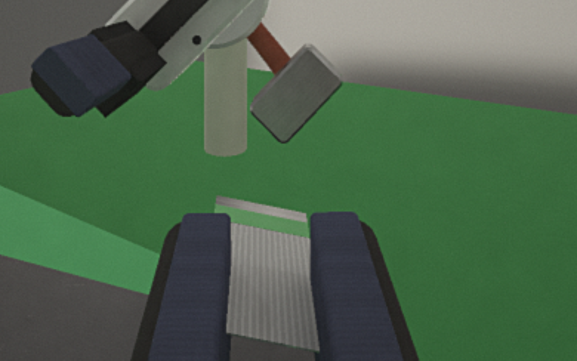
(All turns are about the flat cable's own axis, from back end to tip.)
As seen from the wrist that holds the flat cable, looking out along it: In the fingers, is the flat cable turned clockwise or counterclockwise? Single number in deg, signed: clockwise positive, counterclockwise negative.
12
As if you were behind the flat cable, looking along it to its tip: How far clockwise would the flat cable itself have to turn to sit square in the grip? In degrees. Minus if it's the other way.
-12
